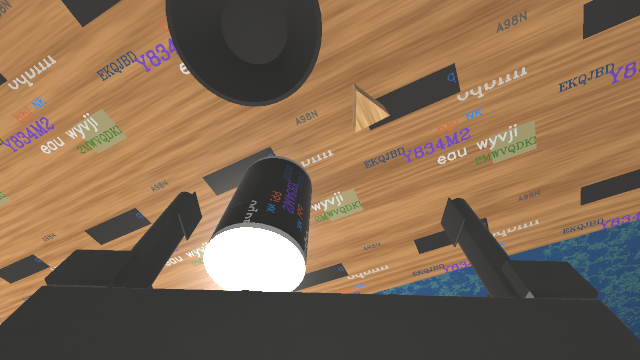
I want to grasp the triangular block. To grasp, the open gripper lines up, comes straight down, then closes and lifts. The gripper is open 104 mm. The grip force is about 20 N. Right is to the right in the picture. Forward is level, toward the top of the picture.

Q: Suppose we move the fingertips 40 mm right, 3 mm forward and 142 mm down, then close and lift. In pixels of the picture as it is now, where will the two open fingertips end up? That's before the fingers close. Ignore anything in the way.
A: [309, 107] and [428, 110]

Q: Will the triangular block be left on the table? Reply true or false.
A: false

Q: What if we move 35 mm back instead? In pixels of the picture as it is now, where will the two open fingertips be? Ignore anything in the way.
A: [215, 262] and [427, 267]

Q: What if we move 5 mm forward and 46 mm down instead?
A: [230, 149] and [414, 153]

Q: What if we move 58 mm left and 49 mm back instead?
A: [109, 279] and [309, 284]

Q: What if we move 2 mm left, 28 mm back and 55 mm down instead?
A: [240, 190] and [398, 193]
